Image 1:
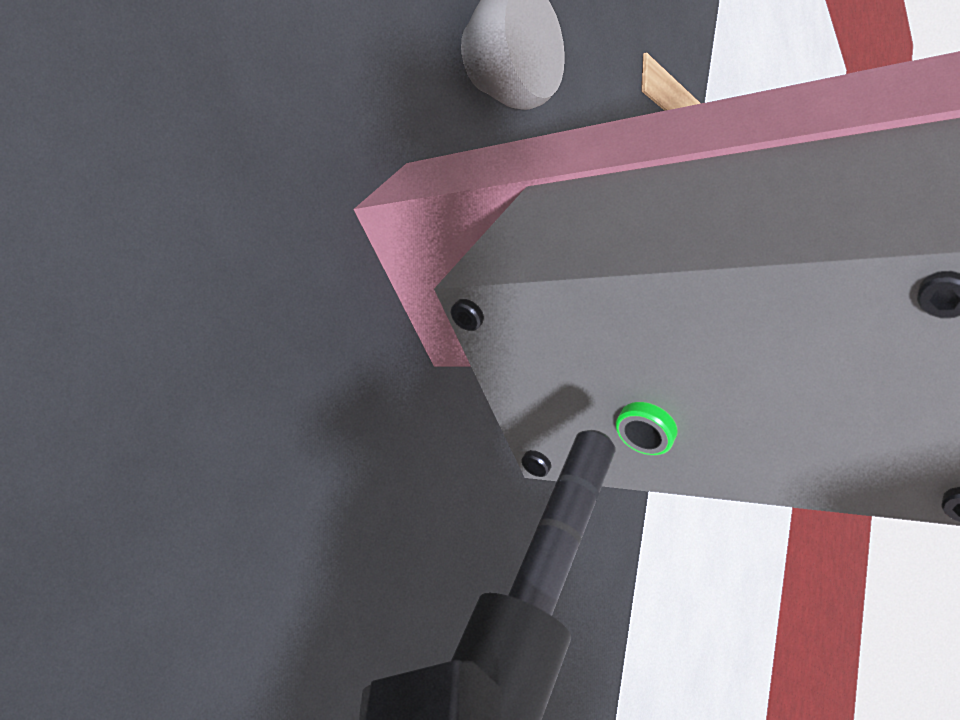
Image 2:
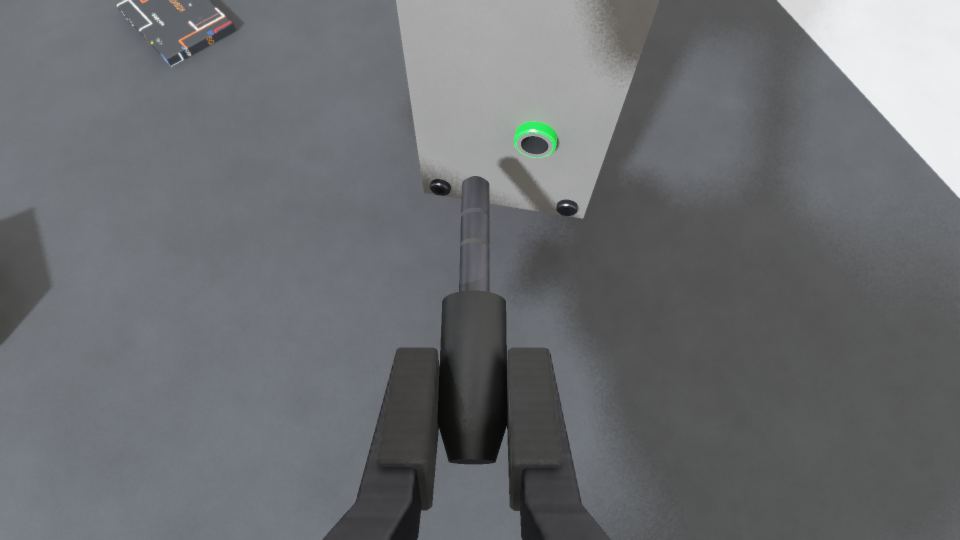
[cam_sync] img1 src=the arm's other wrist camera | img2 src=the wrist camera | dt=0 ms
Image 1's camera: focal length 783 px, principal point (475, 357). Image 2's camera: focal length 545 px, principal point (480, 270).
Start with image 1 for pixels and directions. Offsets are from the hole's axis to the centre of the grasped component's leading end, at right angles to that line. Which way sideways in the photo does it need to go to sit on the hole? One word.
right

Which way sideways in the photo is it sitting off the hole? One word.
left

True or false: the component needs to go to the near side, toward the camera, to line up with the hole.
False

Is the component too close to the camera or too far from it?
Too close

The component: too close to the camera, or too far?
Too close

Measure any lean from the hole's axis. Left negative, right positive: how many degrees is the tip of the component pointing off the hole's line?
-6°

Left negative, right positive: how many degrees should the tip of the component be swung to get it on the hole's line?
6°

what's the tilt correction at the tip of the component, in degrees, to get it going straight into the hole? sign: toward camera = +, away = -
-8°
